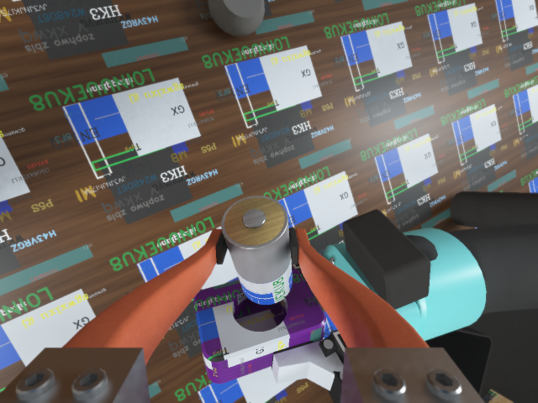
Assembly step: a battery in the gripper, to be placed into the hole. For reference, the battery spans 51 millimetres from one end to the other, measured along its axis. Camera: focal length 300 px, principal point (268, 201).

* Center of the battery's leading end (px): (267, 280)
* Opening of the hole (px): (259, 306)
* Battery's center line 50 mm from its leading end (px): (254, 219)
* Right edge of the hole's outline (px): (287, 306)
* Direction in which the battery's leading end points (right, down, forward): [0.09, 0.66, 0.74]
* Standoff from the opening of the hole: 11.4 mm
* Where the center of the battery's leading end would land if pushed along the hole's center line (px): (267, 295)
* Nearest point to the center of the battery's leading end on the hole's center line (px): (259, 291)

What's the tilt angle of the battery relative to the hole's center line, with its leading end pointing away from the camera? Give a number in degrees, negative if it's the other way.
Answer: 16

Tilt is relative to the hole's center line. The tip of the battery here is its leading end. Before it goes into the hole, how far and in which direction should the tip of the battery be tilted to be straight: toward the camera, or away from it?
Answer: 16° toward the camera

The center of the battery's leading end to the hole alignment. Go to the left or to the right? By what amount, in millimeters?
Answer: Left, 3.8 mm

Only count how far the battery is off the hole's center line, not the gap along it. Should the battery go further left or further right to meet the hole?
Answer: left

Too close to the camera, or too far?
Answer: Too far.

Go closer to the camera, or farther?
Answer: Closer.
